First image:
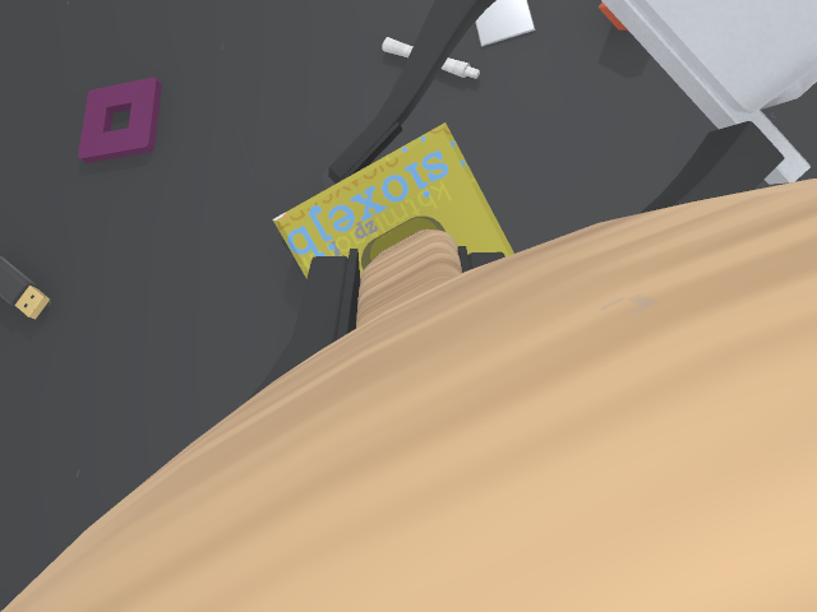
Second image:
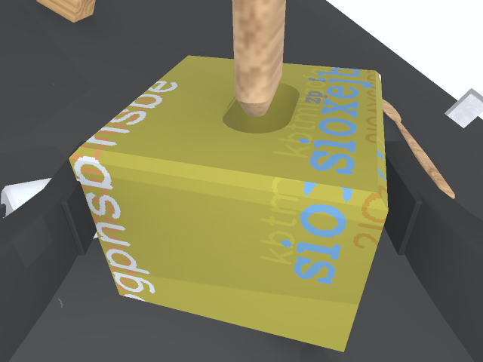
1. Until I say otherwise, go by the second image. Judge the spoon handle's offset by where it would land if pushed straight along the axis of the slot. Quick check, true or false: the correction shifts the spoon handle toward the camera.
False
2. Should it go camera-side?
No.
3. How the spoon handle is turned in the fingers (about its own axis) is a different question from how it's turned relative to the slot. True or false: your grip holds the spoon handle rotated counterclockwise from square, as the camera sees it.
True
